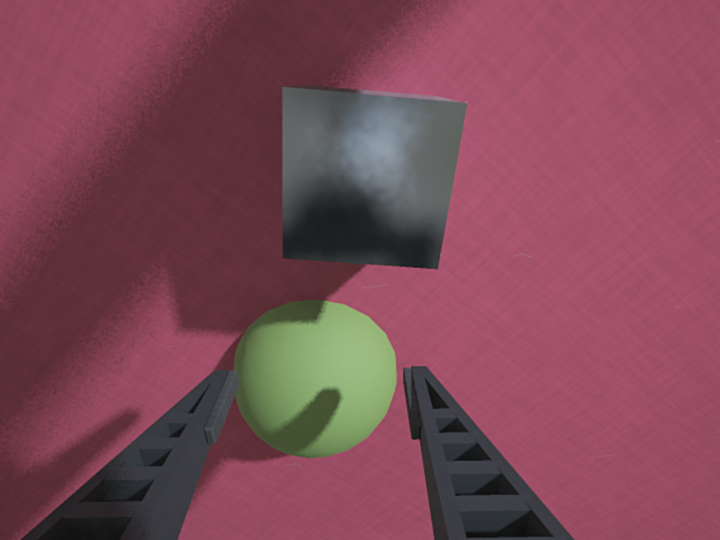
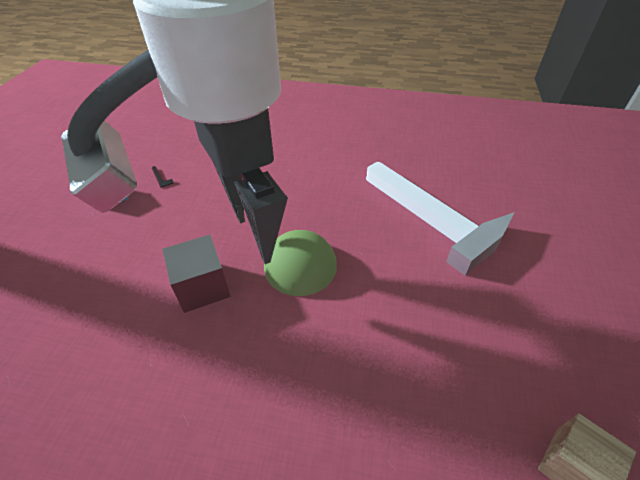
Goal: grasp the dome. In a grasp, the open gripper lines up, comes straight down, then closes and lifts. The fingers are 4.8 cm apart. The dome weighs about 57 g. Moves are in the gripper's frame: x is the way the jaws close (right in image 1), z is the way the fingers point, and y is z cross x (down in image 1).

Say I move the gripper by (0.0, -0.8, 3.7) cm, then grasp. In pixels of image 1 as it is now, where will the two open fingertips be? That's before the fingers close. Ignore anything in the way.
(263, 293) and (394, 291)

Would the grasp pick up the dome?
No.

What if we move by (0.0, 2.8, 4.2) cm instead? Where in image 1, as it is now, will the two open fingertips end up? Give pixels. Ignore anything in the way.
(275, 363) and (391, 361)
